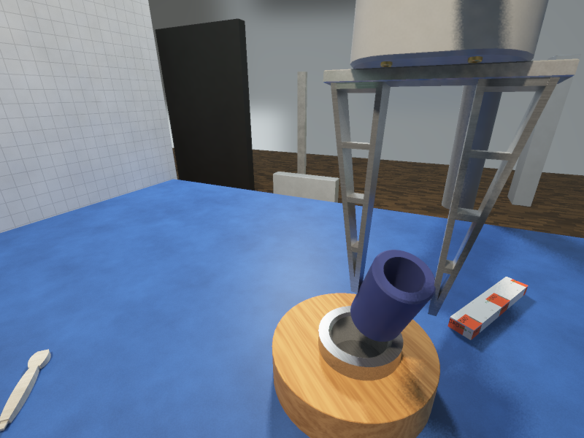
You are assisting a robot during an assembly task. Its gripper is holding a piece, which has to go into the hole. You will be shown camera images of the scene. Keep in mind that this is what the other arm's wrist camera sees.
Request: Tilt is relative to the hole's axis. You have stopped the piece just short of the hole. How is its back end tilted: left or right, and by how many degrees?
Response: Right, 13°
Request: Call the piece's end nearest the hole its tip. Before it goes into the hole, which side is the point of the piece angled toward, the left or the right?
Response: It's angled toward the left.
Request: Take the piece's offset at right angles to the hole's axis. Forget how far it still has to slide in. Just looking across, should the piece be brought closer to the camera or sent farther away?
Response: closer
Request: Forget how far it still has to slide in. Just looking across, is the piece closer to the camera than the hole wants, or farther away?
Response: farther away
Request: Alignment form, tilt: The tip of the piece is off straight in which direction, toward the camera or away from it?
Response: The tip is off straight by 21° away from the camera.
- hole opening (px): (359, 332)
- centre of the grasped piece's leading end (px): (376, 315)
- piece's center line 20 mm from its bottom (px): (386, 300)
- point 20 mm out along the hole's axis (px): (362, 308)
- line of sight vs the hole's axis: 47°
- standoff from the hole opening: 12.7 mm
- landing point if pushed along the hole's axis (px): (374, 330)
